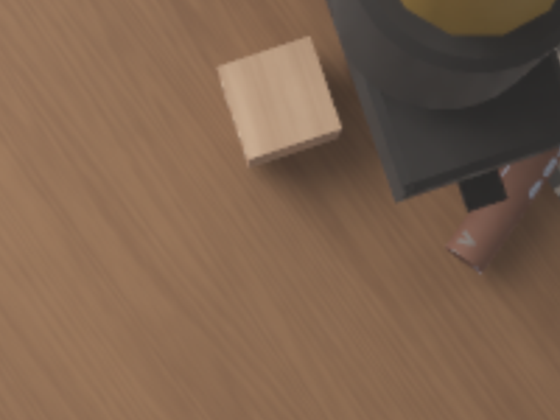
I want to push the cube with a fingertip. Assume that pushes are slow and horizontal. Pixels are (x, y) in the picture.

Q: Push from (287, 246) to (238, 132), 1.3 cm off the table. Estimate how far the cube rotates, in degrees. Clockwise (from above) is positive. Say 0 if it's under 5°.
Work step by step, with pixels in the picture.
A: In the picture, it goes mostly up.
The center of mass is at (278, 103).
The push's line passes left of the center of mass.
Pushing up, left of the center of mass, turns it clockwise.
Answer: 33
